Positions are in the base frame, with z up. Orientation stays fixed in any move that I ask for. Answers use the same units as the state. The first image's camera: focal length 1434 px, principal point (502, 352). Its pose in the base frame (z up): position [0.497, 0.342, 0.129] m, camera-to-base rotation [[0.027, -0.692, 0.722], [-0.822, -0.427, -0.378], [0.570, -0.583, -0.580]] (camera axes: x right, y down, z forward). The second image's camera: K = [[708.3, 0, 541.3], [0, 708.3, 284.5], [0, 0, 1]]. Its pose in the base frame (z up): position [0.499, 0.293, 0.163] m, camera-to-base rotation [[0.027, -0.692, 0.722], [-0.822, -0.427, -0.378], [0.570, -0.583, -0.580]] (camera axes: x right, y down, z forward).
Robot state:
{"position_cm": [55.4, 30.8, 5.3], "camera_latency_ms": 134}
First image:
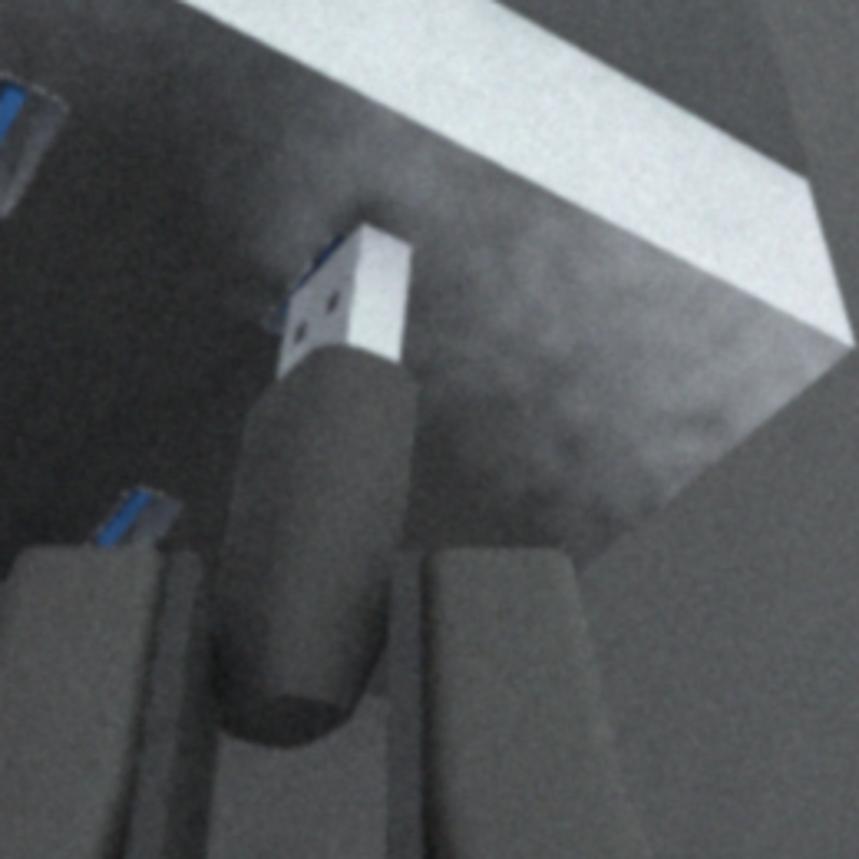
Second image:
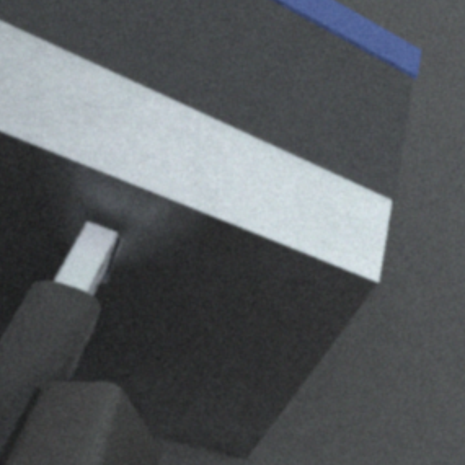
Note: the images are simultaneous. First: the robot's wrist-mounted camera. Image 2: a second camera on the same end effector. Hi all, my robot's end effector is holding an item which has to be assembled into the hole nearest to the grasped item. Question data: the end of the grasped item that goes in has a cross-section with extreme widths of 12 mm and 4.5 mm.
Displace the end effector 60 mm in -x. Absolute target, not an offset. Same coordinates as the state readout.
[49.4, 30.8, 5.3]

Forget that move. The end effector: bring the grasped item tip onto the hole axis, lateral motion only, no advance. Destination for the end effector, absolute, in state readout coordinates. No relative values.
[55.4, 30.8, 4.9]
